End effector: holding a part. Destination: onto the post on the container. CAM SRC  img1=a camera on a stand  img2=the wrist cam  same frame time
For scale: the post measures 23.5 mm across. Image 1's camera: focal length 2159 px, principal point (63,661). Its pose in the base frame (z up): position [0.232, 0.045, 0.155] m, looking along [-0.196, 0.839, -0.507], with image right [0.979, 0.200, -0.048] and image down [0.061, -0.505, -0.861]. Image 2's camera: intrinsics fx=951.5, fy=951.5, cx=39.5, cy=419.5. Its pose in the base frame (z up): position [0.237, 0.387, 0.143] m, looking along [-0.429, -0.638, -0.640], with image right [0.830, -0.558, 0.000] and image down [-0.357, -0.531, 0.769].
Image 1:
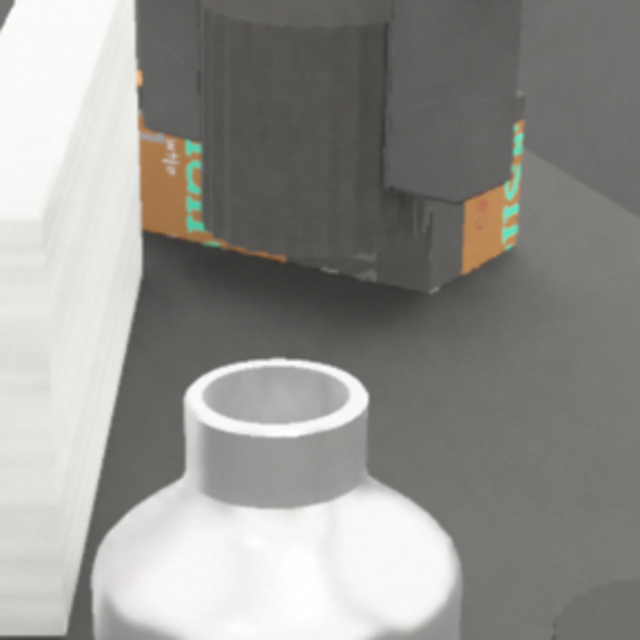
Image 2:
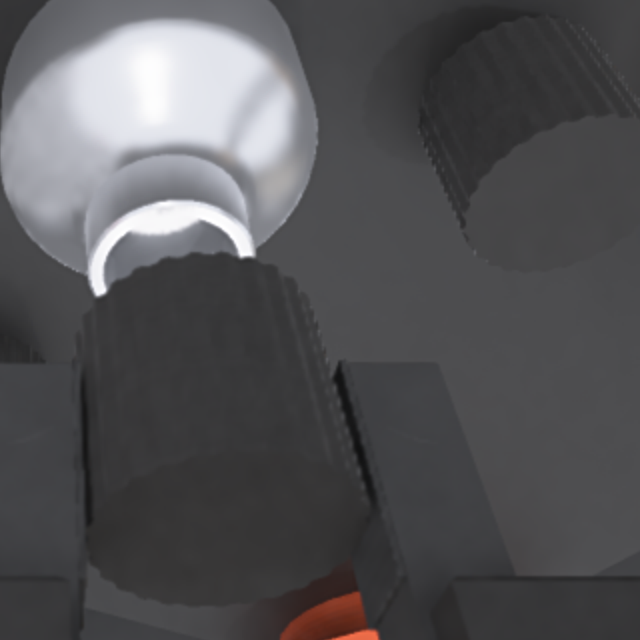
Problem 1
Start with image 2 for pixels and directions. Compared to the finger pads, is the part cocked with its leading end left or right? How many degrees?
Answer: left, 0.8 degrees
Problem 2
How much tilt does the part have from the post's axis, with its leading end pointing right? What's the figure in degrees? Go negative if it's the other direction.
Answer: -0.8
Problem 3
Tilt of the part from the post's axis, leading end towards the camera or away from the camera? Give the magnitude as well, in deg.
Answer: away, 0.3 degrees
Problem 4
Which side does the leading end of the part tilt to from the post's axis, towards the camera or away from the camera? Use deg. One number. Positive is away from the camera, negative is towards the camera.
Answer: 0.3
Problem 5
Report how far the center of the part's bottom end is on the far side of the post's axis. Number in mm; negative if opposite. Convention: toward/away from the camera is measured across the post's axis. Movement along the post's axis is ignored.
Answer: -7
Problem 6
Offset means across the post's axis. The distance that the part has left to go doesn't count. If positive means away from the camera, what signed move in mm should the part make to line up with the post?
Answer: +7 mm
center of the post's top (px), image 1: (275,394)
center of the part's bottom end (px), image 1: (314,218)
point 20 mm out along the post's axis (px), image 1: (276,245)
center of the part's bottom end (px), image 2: (193,344)
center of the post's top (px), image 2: (171,270)
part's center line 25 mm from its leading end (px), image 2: (221,516)
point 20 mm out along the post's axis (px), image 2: (185,376)
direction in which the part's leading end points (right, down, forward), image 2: [-0.01, -0.76, 0.65]
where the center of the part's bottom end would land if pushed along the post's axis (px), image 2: (176,229)
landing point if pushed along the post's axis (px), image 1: (312,376)
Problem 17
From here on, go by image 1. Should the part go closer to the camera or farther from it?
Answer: Closer
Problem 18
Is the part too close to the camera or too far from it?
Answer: Too far
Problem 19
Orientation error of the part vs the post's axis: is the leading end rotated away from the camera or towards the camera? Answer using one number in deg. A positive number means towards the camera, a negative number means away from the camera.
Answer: -0.1
